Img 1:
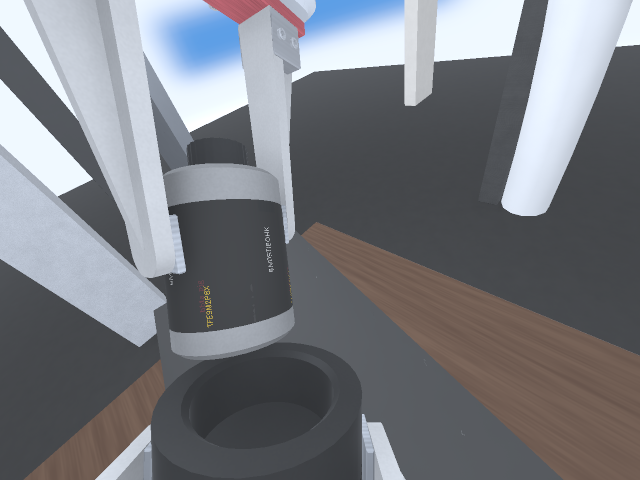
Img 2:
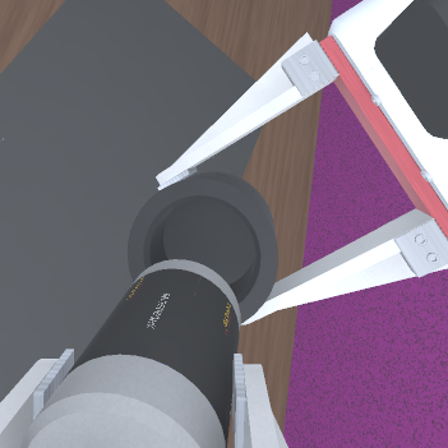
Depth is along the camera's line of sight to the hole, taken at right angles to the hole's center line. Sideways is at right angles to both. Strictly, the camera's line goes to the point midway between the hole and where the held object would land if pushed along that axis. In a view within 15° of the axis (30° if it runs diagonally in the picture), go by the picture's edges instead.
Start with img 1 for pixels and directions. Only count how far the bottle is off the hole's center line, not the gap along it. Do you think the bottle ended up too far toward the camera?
No
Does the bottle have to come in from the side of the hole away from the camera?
Yes
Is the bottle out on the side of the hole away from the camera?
Yes
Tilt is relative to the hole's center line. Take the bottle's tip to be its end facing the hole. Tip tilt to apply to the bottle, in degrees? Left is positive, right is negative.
+5.2°
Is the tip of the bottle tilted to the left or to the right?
The tip is tilted to the right.
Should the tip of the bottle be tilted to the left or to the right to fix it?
The tip should be tilted to the left.
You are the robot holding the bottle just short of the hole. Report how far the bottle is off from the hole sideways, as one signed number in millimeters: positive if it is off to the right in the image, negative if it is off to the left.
-8.8 mm
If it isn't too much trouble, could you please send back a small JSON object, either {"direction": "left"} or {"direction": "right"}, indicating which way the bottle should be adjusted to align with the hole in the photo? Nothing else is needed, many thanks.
{"direction": "right"}
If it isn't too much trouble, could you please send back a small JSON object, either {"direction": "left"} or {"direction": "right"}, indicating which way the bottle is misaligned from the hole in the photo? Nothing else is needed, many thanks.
{"direction": "left"}
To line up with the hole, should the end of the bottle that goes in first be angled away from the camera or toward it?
away
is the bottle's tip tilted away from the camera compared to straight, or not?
no
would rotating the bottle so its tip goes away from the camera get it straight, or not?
yes
